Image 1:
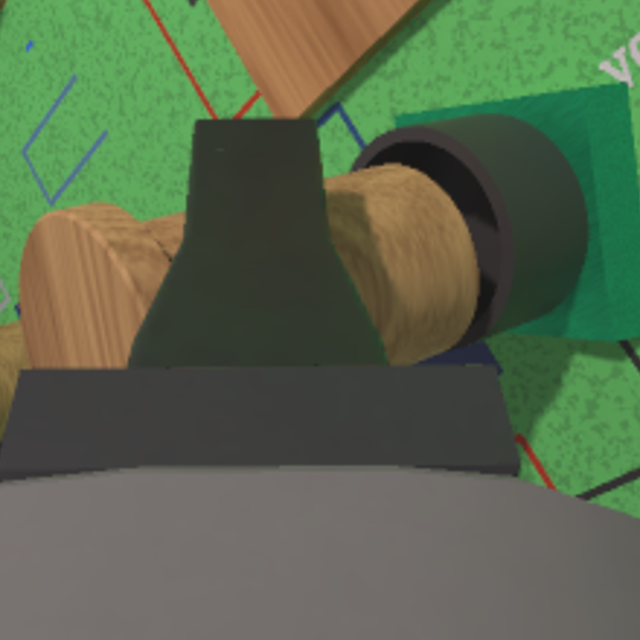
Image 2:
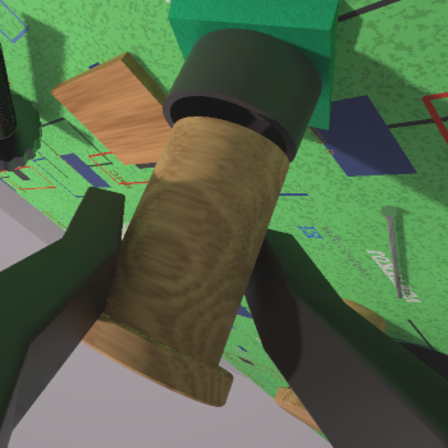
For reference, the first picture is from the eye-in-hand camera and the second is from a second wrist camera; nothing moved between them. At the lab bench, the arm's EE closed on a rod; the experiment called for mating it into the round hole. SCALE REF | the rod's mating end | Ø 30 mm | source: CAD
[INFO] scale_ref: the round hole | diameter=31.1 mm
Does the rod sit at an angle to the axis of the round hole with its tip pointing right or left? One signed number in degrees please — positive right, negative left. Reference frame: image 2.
-2
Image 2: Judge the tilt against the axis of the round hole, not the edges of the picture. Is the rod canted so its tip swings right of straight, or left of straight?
Left
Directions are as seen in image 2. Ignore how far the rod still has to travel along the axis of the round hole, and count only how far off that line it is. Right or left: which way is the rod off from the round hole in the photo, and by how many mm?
Right, 2.4 mm
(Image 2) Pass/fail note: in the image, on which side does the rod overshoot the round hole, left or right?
Right
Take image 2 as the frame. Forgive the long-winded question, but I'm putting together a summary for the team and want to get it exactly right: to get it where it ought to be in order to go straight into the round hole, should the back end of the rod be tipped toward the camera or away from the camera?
Toward
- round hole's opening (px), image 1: [419, 240]
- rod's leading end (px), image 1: [402, 260]
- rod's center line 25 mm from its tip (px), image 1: [274, 301]
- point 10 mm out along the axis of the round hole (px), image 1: [374, 252]
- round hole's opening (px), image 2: [225, 133]
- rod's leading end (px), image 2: [228, 149]
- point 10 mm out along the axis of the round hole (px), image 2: [209, 166]
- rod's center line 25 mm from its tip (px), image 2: [191, 240]
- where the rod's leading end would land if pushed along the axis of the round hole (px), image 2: [234, 135]
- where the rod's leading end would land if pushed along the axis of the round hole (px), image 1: [420, 255]
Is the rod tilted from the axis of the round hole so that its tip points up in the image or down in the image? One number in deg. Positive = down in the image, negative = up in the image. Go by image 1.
-1
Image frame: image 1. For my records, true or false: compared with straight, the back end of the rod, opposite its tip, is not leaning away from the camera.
False
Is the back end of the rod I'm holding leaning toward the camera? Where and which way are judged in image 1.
No.
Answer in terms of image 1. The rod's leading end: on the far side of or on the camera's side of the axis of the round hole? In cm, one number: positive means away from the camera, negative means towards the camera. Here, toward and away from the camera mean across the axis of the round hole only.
0.08
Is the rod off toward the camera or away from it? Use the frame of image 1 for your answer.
away
